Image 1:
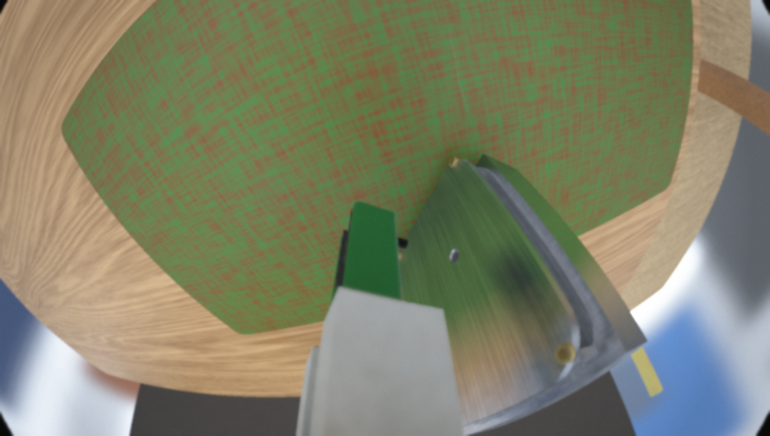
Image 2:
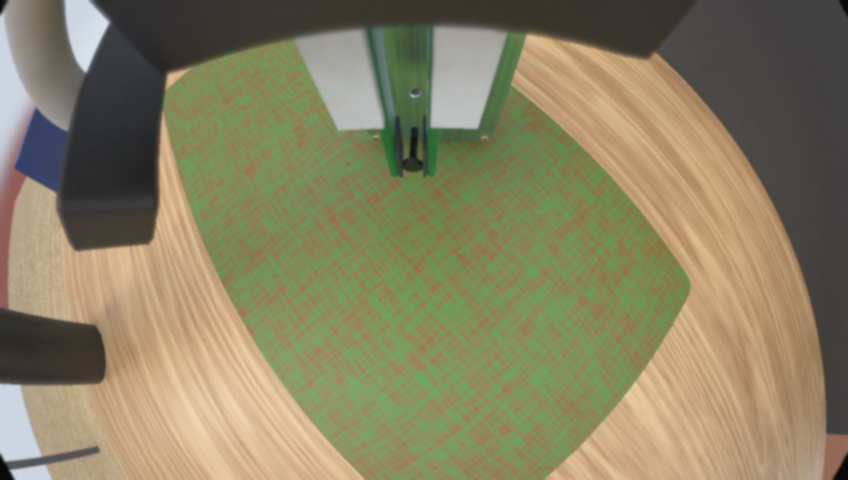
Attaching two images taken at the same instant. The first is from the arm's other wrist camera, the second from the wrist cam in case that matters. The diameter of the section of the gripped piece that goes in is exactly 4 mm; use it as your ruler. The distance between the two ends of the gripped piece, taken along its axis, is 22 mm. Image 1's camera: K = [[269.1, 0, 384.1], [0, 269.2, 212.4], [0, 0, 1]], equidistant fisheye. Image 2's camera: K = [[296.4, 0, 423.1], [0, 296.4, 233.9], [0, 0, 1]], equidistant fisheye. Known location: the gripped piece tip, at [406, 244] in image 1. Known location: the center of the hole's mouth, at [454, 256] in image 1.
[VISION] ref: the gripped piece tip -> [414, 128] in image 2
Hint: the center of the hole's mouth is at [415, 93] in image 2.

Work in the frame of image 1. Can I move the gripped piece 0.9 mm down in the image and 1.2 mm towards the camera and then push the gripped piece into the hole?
No. Tilt the gripped piece's tail end 2° down in the image, pivoting on its tip. Then make that move, and guide it straight in.
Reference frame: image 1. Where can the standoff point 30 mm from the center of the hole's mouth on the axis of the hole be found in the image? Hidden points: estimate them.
[390, 243]
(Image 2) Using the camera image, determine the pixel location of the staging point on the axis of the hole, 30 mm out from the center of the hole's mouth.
[414, 138]
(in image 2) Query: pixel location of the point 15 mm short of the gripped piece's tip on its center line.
[413, 154]
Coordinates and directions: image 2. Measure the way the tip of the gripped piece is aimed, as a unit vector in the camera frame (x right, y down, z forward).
[0.04, -0.96, 0.26]
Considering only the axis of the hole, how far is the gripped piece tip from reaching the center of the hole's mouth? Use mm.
22.9 mm
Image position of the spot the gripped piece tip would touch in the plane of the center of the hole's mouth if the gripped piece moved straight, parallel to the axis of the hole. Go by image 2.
[415, 94]
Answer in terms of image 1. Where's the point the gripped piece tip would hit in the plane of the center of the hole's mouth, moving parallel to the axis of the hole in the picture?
[453, 254]
